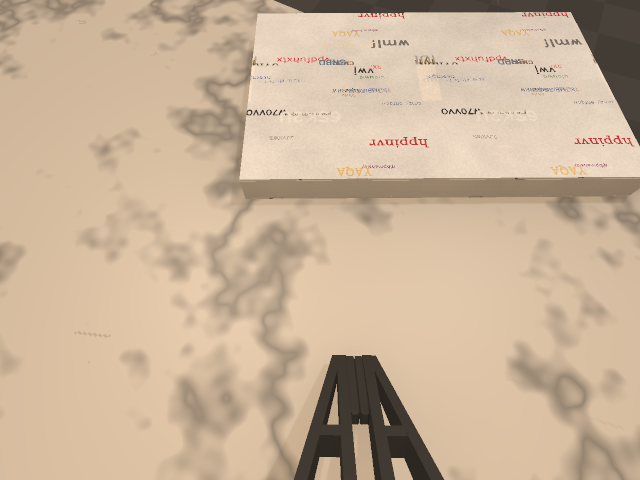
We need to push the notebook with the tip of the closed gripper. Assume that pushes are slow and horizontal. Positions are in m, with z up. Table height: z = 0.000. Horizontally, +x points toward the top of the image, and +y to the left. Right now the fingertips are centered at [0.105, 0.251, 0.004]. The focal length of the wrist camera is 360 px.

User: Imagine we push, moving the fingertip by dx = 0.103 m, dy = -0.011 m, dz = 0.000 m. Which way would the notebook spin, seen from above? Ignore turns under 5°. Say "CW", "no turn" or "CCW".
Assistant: CW

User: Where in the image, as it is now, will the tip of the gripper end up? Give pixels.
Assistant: [369, 108]

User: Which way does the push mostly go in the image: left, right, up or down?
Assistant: up
